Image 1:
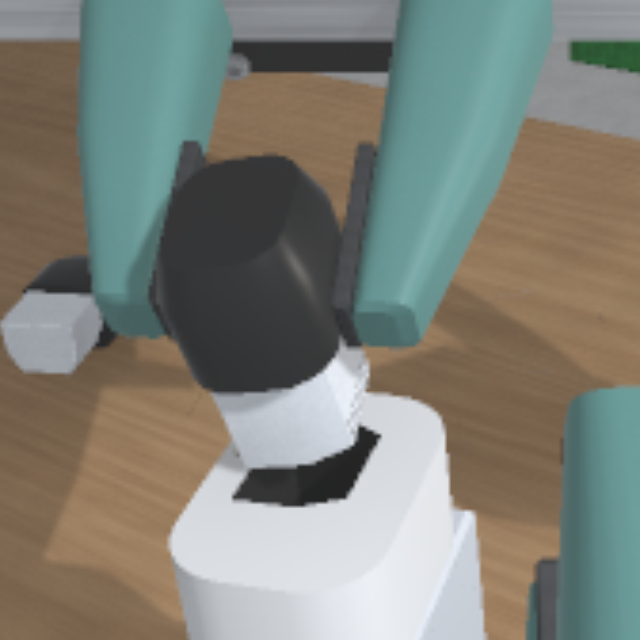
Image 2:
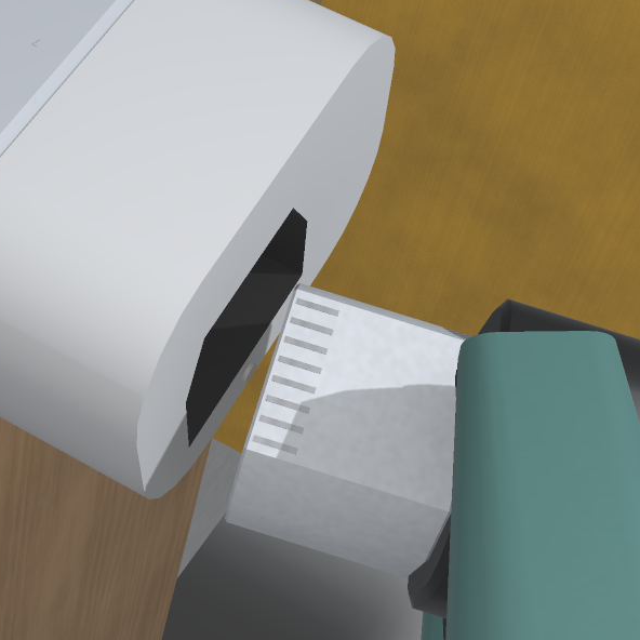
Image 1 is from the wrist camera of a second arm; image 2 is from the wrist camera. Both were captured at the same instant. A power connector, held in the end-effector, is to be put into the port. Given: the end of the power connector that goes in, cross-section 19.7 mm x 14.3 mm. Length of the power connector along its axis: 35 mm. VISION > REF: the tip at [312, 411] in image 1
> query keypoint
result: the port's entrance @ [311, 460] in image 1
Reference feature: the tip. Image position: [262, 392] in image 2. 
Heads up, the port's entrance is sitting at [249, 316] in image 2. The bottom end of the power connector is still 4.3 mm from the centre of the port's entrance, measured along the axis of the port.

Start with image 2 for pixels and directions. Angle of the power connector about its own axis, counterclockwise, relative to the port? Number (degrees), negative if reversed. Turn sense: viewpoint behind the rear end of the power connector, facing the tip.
7
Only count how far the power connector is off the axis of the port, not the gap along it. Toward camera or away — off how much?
1.0 mm toward the camera.
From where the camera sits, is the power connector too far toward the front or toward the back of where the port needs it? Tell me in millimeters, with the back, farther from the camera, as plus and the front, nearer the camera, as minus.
-1.0 mm
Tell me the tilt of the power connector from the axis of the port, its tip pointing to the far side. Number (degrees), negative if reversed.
-11
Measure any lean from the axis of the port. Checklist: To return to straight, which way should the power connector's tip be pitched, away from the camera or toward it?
The tip should be pitched 11° away from the camera.
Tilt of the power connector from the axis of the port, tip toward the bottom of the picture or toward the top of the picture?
Down
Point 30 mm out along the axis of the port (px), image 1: [282, 262]
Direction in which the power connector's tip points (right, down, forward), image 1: [0.25, 0.70, 0.67]
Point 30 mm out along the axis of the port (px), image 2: [571, 481]
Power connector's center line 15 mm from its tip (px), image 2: [434, 445]
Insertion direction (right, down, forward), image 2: [-0.88, -0.44, 0.20]
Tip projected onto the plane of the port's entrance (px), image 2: [218, 369]
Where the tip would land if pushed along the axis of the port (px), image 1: [315, 437]
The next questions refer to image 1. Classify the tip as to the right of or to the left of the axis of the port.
Right
